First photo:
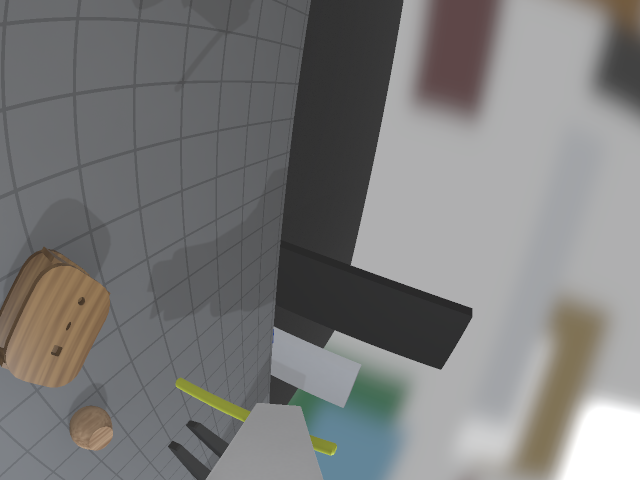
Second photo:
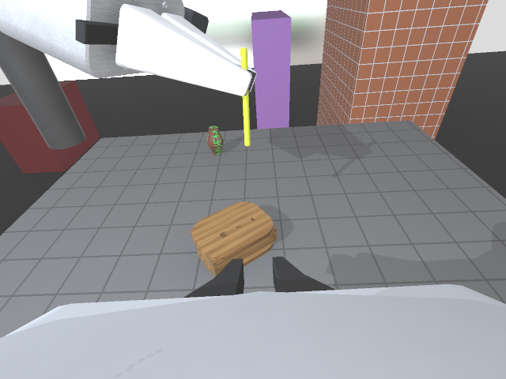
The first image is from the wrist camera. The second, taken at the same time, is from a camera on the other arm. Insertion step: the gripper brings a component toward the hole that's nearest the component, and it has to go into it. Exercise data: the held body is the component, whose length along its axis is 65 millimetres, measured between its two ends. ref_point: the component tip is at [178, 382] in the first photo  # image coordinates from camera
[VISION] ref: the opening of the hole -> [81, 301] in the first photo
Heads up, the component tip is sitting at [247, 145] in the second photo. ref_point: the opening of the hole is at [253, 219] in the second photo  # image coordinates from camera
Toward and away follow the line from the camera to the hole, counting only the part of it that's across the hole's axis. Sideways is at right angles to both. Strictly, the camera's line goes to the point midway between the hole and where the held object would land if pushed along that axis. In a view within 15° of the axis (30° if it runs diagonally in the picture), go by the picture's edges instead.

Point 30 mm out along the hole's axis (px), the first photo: [111, 329]
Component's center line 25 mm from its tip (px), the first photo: [228, 408]
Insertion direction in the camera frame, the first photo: [-0.90, -0.32, 0.30]
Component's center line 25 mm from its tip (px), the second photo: [246, 111]
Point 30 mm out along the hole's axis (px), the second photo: [251, 193]
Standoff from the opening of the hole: 75.4 mm
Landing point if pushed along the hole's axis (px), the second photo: [253, 218]
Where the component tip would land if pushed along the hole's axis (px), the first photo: [81, 301]
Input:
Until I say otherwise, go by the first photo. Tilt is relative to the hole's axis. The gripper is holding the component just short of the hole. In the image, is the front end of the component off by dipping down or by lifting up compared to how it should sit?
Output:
down
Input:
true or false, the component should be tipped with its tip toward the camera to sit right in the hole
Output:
true
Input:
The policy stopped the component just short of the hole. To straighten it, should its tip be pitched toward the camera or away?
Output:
Its tip should be pitched toward the camera.
